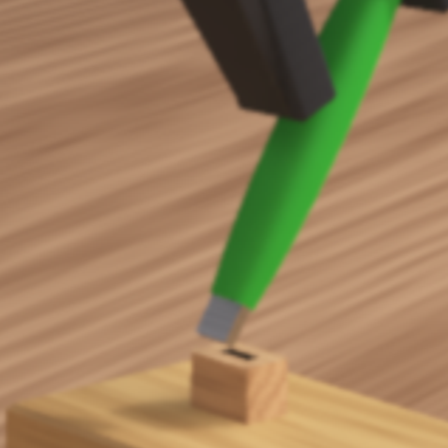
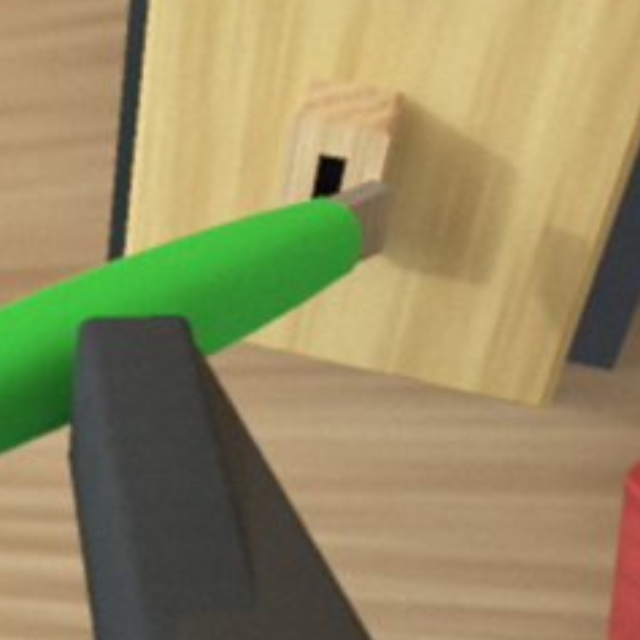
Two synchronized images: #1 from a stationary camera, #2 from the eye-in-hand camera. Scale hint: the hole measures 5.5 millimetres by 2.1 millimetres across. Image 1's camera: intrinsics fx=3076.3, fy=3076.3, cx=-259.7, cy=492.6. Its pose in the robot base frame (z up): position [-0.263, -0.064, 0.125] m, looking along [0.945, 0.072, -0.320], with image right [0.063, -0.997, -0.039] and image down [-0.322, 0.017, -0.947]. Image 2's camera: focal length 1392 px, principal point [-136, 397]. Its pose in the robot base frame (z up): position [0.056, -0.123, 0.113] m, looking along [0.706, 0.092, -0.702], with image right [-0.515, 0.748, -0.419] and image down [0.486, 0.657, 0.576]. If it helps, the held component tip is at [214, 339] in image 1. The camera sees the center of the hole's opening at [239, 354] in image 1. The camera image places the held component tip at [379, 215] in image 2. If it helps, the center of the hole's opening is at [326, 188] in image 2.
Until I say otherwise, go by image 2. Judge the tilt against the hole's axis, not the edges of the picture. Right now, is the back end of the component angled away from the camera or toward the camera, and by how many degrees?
Away from the camera, 4 degrees
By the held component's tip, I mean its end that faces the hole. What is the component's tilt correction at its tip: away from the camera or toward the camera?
The tip needs 4° away from the camera.
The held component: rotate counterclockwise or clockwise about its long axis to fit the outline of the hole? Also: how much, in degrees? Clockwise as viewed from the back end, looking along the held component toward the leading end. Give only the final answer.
4° clockwise
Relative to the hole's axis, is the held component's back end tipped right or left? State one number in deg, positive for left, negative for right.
32
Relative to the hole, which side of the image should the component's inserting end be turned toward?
Left
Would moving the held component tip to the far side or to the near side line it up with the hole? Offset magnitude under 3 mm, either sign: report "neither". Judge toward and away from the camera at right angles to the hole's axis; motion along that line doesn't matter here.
neither
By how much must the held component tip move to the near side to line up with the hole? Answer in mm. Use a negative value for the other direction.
-1
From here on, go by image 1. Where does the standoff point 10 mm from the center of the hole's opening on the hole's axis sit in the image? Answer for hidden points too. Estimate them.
[240, 275]
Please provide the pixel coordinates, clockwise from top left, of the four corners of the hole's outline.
[217, 351], [230, 348], [260, 357], [248, 360]
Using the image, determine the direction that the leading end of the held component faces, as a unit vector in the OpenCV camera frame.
[-0.41, 0.91, 0.01]
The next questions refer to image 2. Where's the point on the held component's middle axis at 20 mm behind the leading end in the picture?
[173, 305]
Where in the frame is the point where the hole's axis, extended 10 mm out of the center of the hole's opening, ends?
[300, 255]
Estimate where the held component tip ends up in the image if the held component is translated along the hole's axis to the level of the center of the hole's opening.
[385, 197]
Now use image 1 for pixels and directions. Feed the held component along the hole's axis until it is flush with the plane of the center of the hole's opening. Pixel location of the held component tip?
[214, 360]
